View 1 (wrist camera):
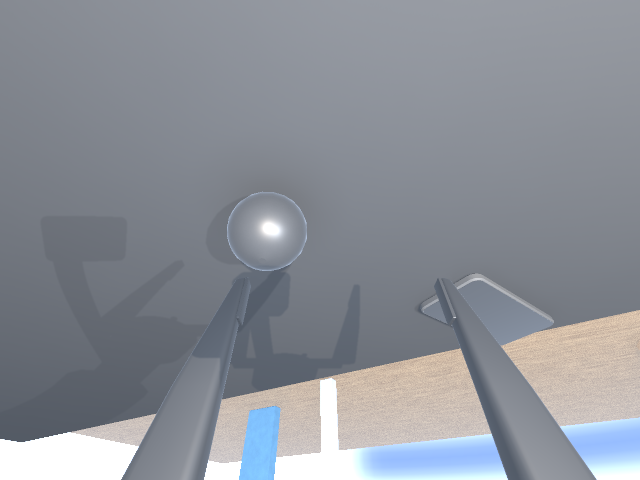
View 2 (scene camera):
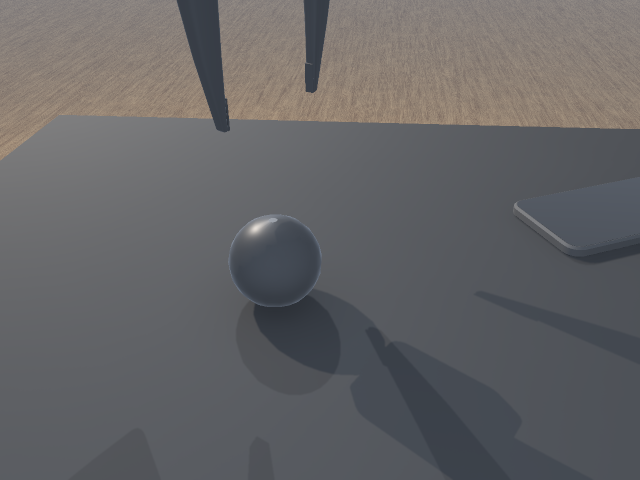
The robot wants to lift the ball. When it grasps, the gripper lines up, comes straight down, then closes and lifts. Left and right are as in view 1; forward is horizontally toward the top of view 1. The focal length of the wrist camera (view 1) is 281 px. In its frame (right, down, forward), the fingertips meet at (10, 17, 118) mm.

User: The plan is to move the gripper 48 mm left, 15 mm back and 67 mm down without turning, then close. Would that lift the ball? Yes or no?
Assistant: No

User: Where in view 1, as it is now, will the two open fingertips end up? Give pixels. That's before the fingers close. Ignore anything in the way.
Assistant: (197, 211) and (321, 211)

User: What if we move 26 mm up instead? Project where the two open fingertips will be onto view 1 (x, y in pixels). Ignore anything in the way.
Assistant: (236, 340) and (457, 340)

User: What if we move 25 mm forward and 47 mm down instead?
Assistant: (258, 169) and (421, 169)

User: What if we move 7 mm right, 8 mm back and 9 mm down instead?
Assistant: (272, 275) and (440, 276)

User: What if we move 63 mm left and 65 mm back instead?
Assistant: (160, 350) and (295, 350)
